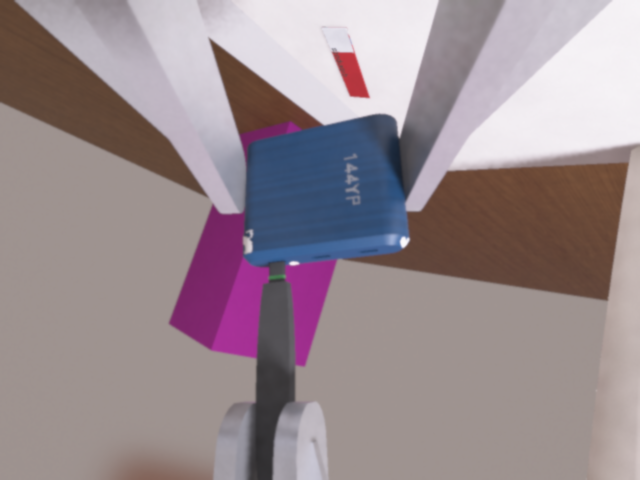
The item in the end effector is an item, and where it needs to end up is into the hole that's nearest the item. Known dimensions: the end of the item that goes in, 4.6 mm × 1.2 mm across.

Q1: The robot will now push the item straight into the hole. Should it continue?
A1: Yes. It's lined up and straight, so slide it straight in.
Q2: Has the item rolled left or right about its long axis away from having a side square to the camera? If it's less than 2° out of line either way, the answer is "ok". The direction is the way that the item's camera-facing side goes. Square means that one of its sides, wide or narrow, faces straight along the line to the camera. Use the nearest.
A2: Left
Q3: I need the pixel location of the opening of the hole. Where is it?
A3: (277, 262)
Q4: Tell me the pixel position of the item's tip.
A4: (277, 262)
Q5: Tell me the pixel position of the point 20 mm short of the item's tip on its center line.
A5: (276, 341)
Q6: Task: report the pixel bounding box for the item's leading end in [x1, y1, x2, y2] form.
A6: [269, 261, 285, 263]
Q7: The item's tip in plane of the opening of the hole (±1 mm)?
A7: Yes
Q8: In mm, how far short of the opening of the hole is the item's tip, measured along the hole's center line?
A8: 0 mm
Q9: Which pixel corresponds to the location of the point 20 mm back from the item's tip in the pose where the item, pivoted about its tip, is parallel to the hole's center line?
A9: (276, 341)
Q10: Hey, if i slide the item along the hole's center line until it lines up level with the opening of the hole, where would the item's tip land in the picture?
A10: (277, 262)
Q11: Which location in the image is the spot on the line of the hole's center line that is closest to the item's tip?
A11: (277, 262)
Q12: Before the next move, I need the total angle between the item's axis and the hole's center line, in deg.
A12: 0°
